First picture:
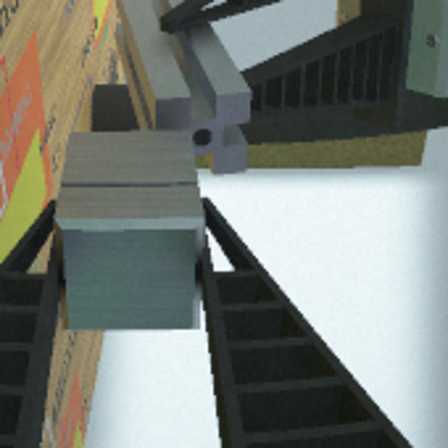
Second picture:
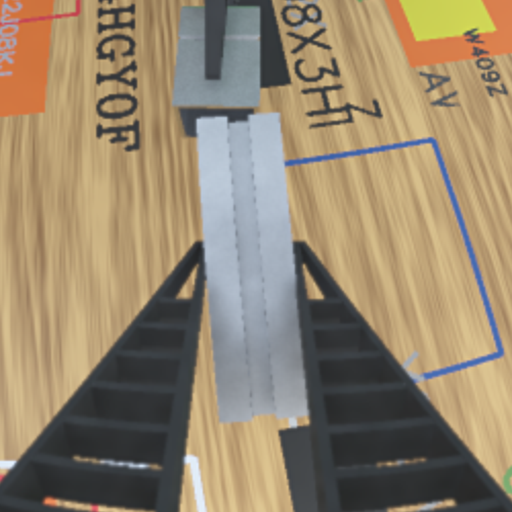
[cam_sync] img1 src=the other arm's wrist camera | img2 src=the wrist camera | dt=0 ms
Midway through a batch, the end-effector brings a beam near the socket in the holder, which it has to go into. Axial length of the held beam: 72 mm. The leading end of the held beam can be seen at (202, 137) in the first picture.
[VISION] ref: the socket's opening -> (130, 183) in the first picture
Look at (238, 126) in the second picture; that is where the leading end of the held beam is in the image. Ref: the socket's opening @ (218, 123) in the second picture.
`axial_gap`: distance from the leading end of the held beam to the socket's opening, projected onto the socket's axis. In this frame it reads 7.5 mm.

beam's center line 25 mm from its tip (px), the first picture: (179, 84)
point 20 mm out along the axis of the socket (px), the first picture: (130, 140)
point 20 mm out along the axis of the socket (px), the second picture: (215, 190)
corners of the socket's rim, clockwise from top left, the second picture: (178, 107), (254, 108), (254, 137), (186, 136)
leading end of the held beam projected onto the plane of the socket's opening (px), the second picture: (239, 100)
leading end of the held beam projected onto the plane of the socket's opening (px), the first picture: (205, 153)
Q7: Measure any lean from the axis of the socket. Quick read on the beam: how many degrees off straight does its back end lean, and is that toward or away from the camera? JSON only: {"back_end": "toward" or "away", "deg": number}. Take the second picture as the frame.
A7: {"back_end": "away", "deg": 7}
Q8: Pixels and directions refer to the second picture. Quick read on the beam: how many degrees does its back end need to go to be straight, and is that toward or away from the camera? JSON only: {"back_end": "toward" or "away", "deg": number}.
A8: {"back_end": "toward", "deg": 7}
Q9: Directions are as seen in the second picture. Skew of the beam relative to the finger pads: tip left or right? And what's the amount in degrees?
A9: 5° left
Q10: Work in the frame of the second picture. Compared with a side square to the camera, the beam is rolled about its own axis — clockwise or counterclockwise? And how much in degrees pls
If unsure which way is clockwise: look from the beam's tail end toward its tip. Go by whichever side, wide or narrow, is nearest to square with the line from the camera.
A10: 0°
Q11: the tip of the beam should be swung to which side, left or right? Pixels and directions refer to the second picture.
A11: right
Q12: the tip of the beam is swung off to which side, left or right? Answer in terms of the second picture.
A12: left
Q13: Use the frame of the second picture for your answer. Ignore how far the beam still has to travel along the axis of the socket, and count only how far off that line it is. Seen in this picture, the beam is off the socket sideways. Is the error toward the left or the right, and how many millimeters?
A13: Toward the right, 6 mm
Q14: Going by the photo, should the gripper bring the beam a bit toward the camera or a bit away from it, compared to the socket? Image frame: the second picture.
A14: A bit away from the camera, 15 mm.
